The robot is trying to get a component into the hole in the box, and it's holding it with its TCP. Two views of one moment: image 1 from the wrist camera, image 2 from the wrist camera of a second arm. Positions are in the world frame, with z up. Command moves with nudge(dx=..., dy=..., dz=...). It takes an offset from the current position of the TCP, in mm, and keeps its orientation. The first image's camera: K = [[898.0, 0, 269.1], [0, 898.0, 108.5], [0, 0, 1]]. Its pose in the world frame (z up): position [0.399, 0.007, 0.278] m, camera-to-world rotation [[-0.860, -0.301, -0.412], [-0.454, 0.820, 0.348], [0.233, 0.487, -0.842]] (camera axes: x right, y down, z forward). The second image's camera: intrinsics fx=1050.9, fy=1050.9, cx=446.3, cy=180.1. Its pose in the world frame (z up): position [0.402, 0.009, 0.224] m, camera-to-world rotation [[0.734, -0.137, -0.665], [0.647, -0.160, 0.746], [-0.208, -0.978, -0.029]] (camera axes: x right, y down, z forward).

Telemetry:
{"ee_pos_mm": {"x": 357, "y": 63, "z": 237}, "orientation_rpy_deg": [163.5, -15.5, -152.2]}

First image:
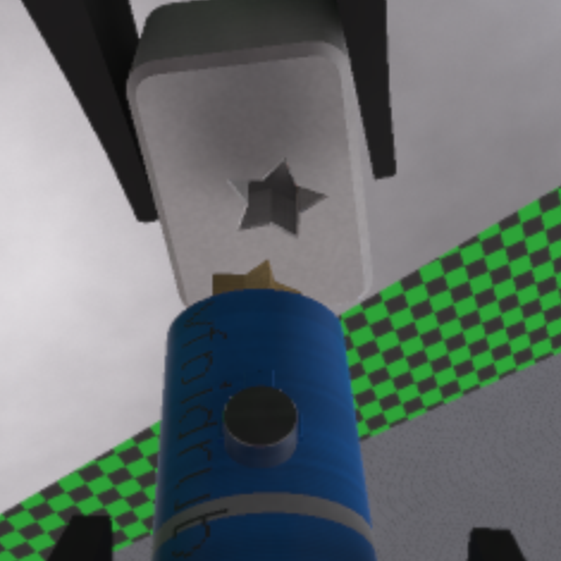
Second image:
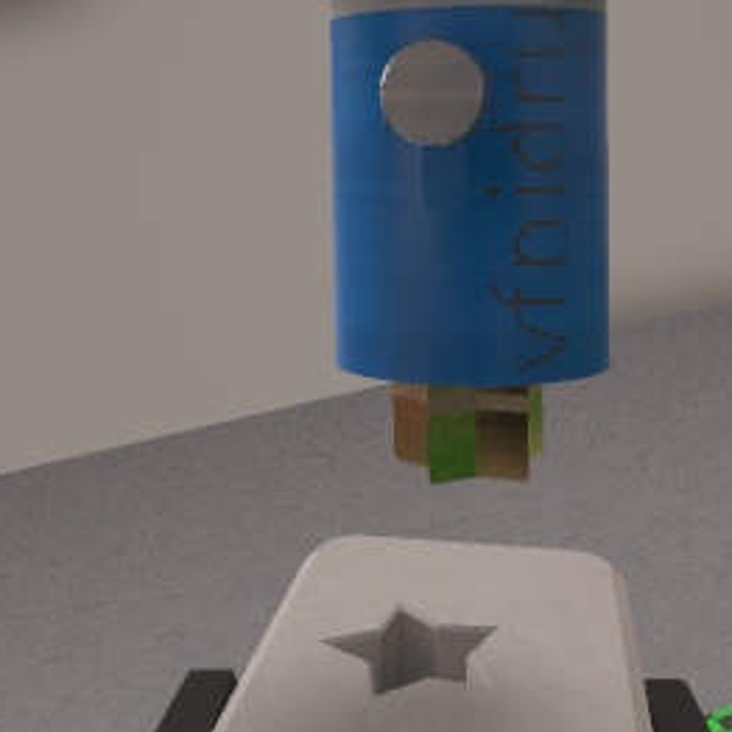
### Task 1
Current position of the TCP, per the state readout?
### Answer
{"x": 357, "y": 63, "z": 237}
